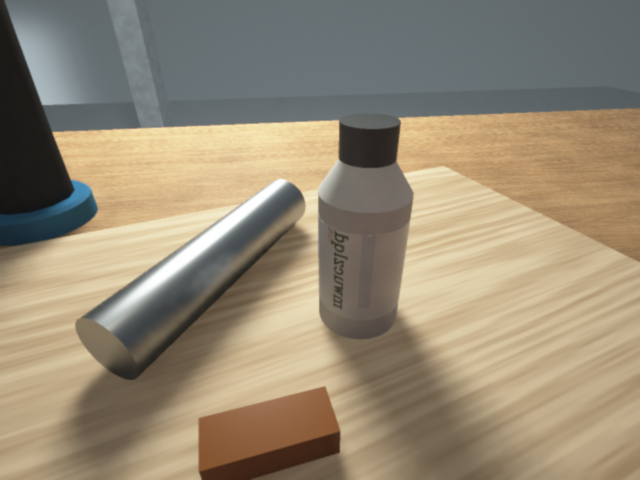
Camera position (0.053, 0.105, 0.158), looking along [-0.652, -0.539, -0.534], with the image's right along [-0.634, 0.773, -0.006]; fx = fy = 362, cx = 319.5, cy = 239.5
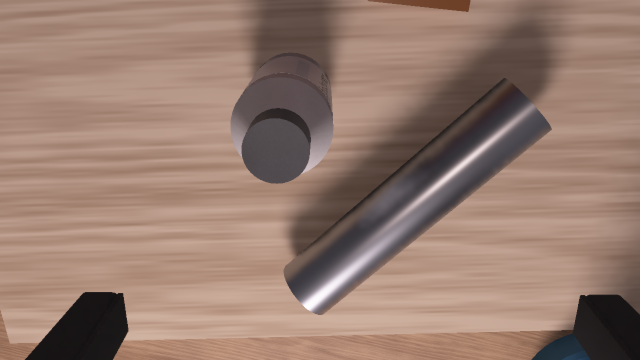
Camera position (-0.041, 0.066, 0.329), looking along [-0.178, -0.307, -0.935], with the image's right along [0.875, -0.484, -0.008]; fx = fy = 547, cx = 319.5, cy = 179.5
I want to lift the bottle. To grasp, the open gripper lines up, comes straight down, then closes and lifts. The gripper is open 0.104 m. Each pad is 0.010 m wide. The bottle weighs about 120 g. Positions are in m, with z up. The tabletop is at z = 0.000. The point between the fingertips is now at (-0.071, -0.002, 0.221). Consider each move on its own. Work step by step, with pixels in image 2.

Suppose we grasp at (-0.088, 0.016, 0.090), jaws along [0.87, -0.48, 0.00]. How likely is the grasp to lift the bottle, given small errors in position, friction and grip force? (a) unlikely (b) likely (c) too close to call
Open fingertips: (170, 130) and (401, 130)
Their height above the table: 0.090 m
Way in: clear.
The fingers overlap it by 0.026 m from their tips.
Width at the pads: 0.035 m
Once gripped, the pads press on it about 30° from head-on.
Weight: about 120 g
Center of mass: (286, 112), 0.002 m horizontally from the middle of where it's gripped
The pads can hold that.
Answer: b

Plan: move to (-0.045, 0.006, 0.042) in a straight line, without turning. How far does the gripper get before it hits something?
Path of the gripper's tip: (350, 312) to (371, 82)
Height above the table: 0.221 m to 0.042 m
After 0.122 m, a finger hits the bottle at (241, 145).
Answer: About 0.122 m

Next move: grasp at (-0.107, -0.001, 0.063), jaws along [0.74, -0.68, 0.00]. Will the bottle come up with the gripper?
Open fingertips: (172, 137) and (370, 183)
Their height above the table: 0.063 m
Way in: clear.
The fingers overlap it by 0.028 m from their tips.
They meet a corner or a slope.
That's too steep for friction to hold.
Answer: No.

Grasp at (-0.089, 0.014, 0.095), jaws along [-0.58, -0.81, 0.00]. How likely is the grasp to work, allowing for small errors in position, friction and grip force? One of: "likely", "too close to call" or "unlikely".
Open fingertips: (275, 241) and (297, 16)
Their height above the table: 0.095 m
Way in: clear.
The fingers overlap it by 0.021 m from their tips.
Width at the pads: 0.030 m
Once gripped, the pads press on it about 30° from head-on.
Weight: about 120 g
Center of mass: (286, 112), 0.003 m horizontally from the middle of where it's gripped
The pads can hold that.
Answer: likely

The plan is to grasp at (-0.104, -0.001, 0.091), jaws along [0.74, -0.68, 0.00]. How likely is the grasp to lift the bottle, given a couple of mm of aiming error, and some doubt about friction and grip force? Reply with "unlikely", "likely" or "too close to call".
Open fingertips: (161, 151) and (381, 201)
Their height above the table: 0.091 m
Way in: clear.
The fingers overlap it by 0.003 m from their tips.
They only catch its edge, so the first finger pushes it aside.
Answer: unlikely

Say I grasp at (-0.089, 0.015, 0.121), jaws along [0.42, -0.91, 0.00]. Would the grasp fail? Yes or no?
Open fingertips: (167, 78) and (382, 225)
Their height above the table: 0.121 m
Way in: clear.
Between the pads: nothing. They close 0.005 m short of it.
Answer: Yes

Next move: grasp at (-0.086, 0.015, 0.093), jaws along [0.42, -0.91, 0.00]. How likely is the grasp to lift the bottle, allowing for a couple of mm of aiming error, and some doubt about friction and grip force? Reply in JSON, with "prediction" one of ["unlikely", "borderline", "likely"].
Open fingertips: (190, 61) and (381, 194)
Their height above the table: 0.093 m
Way in: clear.
The fingers overlap it by 0.024 m from their tips.
Width at the pads: 0.032 m
Once gripped, the pads press on it about 30° from head-on.
Weight: about 120 g
Center of mass: (286, 112), 0.004 m horizontally from the middle of where it's gripped
The pads can hold that.
Answer: {"prediction": "likely"}

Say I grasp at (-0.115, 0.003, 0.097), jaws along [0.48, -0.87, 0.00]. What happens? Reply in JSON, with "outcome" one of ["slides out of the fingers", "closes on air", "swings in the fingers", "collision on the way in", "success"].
Open fingertips: (143, 127) and (343, 241)
Their height above the table: 0.097 m
Way in: clear.
Between the pads: nothing. They close 0.008 m to the side of it.
Answer: {"outcome": "closes on air"}
